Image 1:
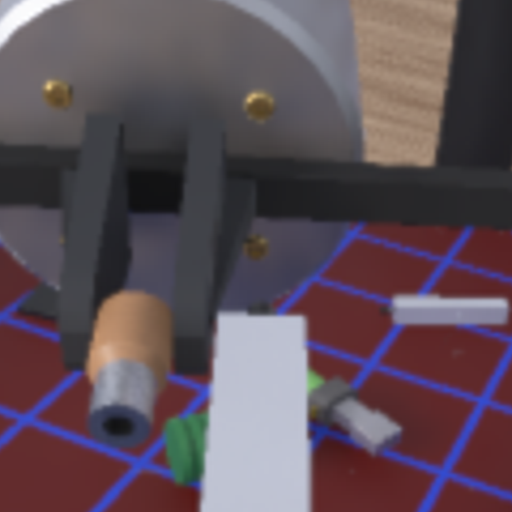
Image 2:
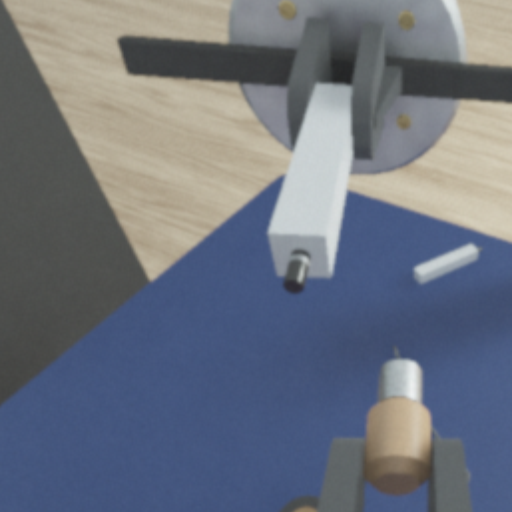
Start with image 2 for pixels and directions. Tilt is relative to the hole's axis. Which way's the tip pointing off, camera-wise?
Away from the camera.

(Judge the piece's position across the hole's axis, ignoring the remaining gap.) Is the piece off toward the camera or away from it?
toward

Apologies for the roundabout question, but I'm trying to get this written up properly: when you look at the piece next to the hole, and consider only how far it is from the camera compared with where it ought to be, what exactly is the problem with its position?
It's too close to the camera

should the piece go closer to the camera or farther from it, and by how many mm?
farther from the camera, 18.4 mm

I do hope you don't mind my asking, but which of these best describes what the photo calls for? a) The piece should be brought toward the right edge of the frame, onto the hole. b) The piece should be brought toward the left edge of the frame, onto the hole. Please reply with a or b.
a

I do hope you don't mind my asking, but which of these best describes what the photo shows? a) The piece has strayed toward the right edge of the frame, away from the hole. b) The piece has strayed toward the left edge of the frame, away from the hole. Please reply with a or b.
b
